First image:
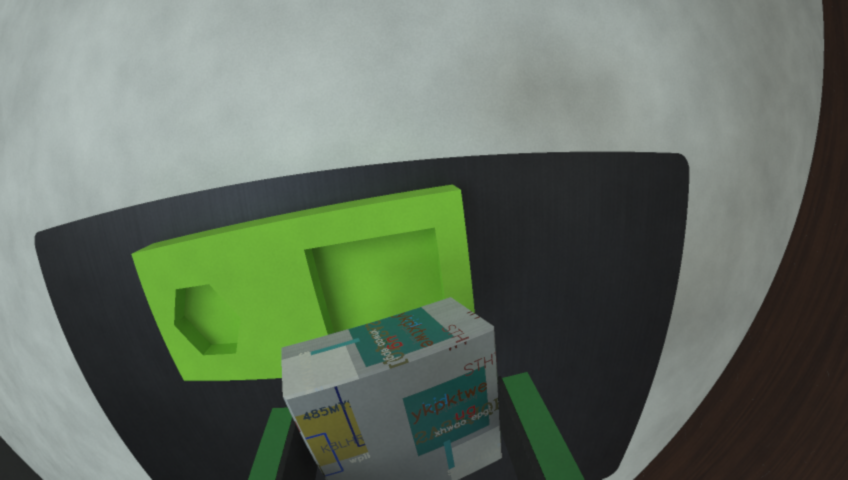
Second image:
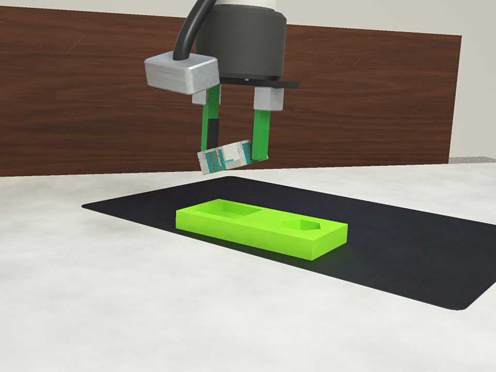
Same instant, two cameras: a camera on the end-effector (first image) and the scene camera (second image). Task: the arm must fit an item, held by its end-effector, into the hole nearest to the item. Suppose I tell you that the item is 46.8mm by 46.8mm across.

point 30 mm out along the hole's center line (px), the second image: [229, 179]
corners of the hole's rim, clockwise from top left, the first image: [303, 249], [434, 227], [450, 341], [335, 359]
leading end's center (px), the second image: [235, 166]
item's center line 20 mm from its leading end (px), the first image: [412, 435]
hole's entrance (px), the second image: [228, 209]
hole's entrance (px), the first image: [380, 299]
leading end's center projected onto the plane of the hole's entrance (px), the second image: [234, 207]
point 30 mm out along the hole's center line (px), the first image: [377, 342]
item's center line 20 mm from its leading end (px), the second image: [230, 146]
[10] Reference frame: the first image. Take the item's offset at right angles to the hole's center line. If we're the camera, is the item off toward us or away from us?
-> away from us
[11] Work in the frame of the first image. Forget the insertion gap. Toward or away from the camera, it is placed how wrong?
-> Too far away from the camera
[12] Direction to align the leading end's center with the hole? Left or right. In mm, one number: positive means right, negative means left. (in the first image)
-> -3.3
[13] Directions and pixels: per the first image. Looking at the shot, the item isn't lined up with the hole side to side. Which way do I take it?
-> Left
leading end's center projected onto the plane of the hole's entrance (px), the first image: [388, 323]
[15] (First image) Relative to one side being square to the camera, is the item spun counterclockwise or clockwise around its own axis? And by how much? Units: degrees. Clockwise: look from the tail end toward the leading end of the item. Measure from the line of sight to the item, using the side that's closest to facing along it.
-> clockwise, 10°
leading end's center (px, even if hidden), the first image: [387, 391]
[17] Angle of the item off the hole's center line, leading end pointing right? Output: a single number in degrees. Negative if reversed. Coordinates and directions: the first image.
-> -17
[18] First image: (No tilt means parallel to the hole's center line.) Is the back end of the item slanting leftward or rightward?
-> It slants rightward.
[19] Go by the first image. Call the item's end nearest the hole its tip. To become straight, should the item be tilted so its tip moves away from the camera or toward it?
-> It should be tilted so its tip moves toward the camera.
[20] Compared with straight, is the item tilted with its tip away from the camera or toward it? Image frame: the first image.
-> It's tilted with its tip away from the camera.
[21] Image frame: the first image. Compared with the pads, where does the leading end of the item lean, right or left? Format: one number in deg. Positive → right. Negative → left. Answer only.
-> -18
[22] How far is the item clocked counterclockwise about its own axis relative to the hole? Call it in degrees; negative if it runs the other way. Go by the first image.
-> 0
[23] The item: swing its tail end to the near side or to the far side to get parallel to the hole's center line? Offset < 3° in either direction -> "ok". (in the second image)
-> near side
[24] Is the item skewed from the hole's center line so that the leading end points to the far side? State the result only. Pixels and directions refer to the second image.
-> no
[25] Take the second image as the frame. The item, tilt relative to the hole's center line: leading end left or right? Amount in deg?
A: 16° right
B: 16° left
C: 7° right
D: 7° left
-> A
